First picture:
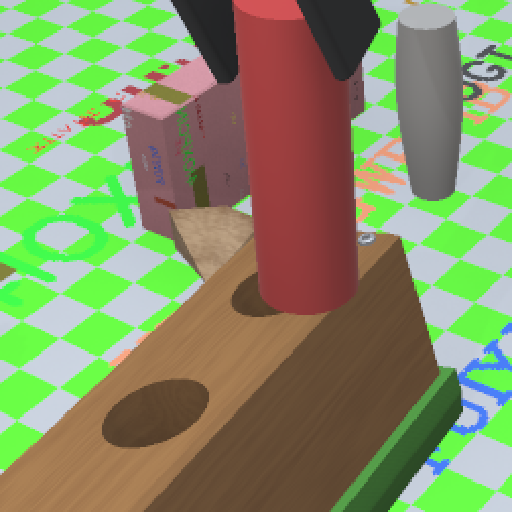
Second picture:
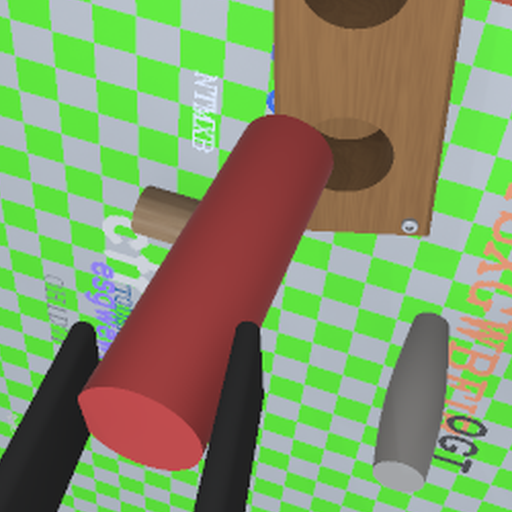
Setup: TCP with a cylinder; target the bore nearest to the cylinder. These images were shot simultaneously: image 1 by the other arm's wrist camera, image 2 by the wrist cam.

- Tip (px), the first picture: (308, 284)
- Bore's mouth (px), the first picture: (279, 287)
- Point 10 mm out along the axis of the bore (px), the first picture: (266, 250)
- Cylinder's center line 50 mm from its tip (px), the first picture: (294, 79)
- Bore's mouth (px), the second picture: (345, 156)
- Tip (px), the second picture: (287, 153)
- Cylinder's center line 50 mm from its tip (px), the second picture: (189, 335)
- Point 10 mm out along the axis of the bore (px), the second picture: (343, 185)
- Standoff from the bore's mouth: 5.1 mm
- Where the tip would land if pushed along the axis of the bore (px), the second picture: (289, 138)
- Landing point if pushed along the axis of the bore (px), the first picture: (315, 303)

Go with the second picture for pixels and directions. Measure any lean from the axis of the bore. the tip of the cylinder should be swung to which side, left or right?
left

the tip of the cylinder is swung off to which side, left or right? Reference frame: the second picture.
right

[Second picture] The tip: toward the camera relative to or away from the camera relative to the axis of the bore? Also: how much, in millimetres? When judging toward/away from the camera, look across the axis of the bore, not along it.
Toward, 3.9 mm

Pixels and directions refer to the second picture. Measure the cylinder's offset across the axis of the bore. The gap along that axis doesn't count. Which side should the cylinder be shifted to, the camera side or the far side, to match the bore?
The far side, 3.9 mm.

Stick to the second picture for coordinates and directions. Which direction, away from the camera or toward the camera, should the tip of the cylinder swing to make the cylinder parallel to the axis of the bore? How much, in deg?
Away, 2°

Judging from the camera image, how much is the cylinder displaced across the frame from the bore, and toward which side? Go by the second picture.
13.0 mm toward the left

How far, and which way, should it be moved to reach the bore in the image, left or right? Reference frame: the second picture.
13.0 mm right

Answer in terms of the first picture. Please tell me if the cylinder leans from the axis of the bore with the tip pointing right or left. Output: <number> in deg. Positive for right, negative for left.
-11

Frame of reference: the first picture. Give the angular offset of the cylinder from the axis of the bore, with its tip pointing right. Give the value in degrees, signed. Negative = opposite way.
-11
